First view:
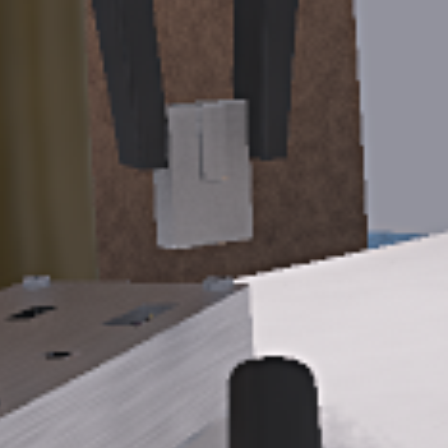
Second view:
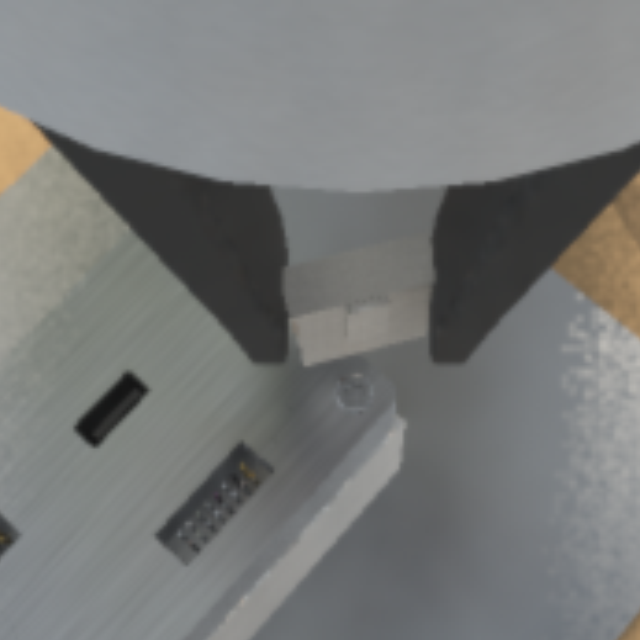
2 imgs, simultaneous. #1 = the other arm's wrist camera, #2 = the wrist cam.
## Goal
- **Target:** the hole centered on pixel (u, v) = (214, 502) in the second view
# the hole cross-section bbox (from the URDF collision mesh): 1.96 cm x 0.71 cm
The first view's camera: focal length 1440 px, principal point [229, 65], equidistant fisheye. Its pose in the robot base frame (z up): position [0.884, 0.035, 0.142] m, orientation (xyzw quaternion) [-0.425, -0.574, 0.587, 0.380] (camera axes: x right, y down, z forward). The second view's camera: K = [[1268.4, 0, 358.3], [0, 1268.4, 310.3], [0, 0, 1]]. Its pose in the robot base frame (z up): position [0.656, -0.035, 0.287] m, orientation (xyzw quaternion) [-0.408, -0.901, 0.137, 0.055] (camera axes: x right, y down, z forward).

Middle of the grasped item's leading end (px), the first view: [205, 242]
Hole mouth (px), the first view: [140, 314]
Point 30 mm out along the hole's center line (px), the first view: [128, 150]
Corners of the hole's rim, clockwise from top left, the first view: [99, 325], [144, 304], [179, 304], [136, 326]
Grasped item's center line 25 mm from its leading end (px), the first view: [199, 118]
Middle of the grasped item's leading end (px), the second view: [359, 331]
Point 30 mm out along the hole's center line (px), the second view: [187, 468]
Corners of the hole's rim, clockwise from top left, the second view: [241, 439], [275, 470], [187, 567], [153, 535]
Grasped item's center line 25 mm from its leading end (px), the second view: [359, 282]
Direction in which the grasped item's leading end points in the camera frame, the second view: [0.00, 0.28, 0.96]
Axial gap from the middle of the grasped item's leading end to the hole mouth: 8.0 mm
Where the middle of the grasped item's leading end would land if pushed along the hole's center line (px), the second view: [359, 345]
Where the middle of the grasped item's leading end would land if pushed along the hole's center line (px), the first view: [208, 281]
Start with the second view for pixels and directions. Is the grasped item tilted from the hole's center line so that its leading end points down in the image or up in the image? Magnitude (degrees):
Up, 1°
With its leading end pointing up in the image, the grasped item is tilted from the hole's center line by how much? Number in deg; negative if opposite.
1
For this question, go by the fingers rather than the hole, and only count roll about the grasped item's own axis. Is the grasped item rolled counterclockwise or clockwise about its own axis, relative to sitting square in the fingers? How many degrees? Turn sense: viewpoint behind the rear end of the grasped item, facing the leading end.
Counterclockwise, 15°
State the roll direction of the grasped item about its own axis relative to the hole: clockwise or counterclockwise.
Clockwise
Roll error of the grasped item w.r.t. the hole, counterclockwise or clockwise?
Clockwise
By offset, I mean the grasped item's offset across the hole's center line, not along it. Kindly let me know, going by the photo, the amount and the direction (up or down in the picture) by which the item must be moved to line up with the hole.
Down, 24.8 mm
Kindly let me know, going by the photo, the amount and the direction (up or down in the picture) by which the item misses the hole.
Up, 24.8 mm
